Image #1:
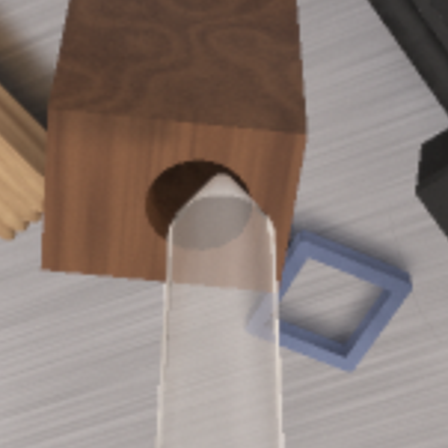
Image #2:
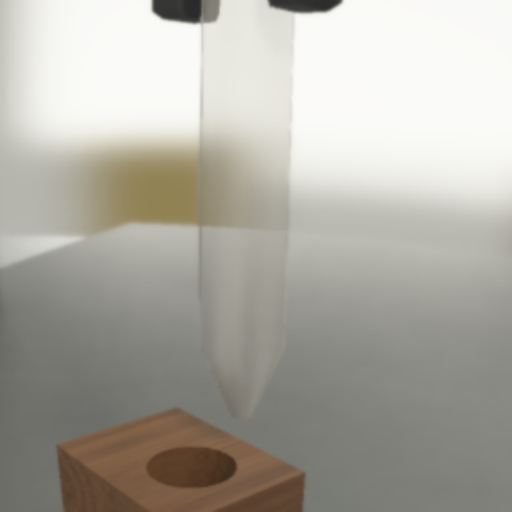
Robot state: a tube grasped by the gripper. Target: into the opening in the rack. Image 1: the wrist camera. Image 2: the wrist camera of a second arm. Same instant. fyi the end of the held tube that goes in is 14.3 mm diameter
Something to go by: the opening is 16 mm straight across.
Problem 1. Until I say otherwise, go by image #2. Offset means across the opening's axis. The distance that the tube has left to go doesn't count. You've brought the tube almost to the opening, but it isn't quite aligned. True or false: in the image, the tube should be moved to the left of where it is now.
True

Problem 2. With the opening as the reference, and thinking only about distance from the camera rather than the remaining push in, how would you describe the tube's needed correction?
Closer to the camera
